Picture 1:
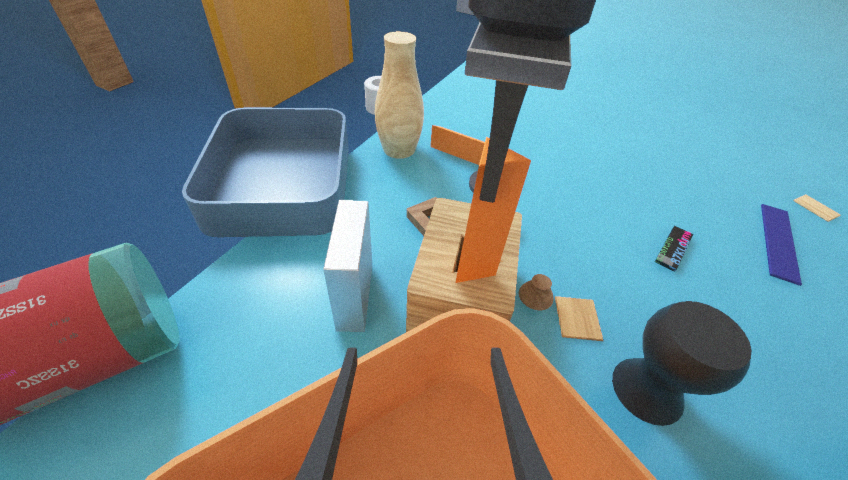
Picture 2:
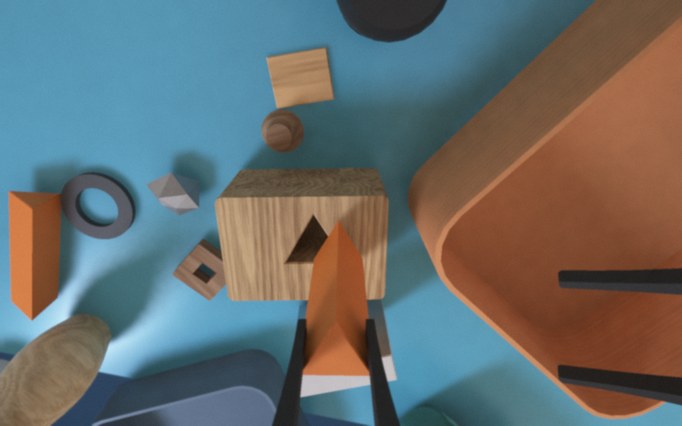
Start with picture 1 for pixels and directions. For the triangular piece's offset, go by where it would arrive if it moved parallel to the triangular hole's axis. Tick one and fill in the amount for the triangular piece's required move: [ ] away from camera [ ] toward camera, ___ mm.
Away from camera, 12 mm

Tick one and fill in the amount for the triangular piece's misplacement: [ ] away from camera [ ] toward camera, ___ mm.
Toward camera, 12 mm

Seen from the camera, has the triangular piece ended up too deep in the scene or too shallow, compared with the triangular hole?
Too shallow
